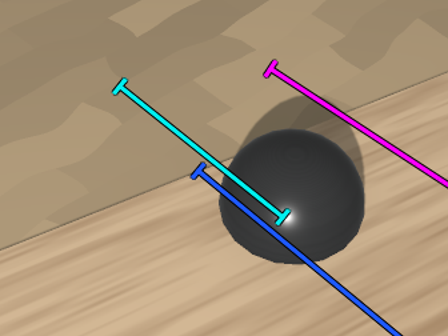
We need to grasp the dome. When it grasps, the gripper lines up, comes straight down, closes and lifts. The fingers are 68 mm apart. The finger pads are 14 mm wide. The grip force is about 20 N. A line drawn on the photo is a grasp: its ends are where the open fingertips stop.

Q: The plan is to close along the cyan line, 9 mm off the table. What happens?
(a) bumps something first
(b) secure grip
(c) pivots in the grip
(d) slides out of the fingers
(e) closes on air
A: a
